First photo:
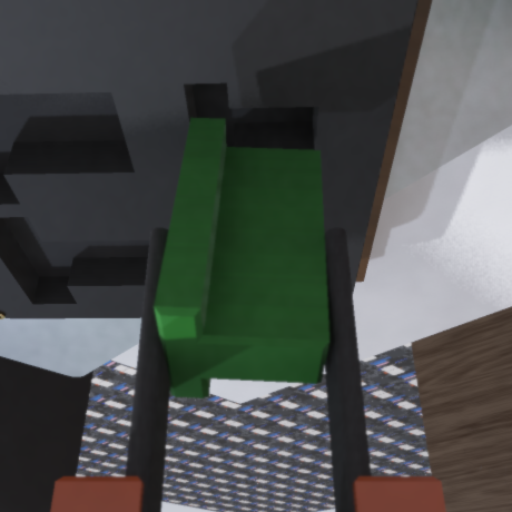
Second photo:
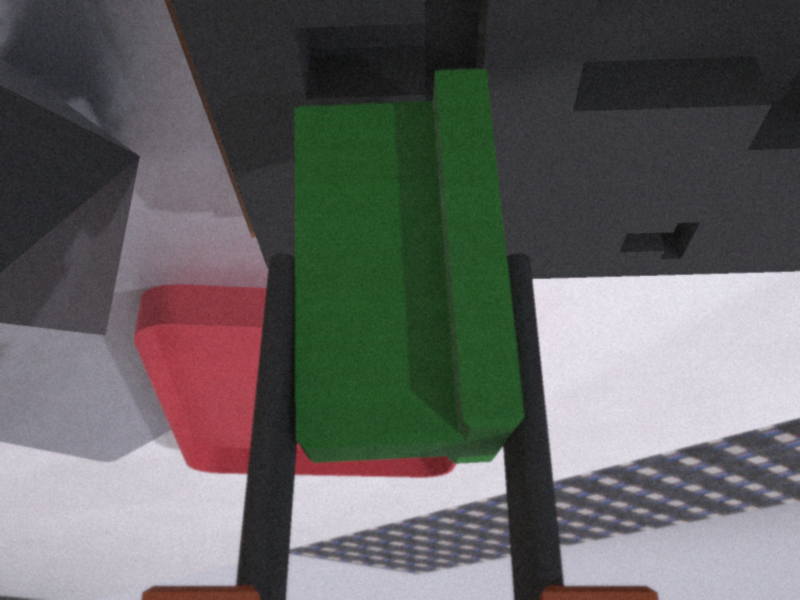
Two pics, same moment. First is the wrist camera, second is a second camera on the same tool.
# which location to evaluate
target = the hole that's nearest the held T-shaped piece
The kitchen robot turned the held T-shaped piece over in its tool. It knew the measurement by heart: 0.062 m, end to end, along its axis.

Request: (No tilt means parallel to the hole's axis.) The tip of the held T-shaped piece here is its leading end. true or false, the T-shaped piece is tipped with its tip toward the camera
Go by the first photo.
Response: false
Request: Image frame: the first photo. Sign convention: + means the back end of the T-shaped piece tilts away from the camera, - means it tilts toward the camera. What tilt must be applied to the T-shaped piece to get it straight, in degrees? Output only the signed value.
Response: +8.0
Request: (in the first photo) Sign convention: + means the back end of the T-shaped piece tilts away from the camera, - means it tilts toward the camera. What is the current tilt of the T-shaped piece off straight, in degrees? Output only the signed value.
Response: -8.0
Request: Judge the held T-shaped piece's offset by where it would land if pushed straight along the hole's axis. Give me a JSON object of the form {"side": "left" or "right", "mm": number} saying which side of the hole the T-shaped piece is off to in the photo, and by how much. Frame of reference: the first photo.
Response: {"side": "right", "mm": 0.8}
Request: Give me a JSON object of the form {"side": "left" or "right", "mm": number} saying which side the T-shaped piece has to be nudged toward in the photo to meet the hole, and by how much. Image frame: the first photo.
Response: {"side": "left", "mm": 0.8}
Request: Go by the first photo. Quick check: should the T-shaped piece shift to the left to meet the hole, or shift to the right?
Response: It should shift to the left.
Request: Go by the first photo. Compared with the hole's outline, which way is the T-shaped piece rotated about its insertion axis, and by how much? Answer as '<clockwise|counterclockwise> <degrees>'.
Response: clockwise 2.1
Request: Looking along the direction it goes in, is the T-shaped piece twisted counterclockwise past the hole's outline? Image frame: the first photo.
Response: No.
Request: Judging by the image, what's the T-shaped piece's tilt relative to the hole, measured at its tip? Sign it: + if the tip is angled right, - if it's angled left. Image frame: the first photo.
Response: 2.2°
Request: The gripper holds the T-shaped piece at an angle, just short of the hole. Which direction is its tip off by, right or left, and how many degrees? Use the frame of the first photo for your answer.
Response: Right, 2.2 degrees
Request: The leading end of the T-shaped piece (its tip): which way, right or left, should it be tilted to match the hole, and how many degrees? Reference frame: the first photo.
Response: Left, 2.2°
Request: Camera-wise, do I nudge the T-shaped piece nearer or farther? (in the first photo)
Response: farther
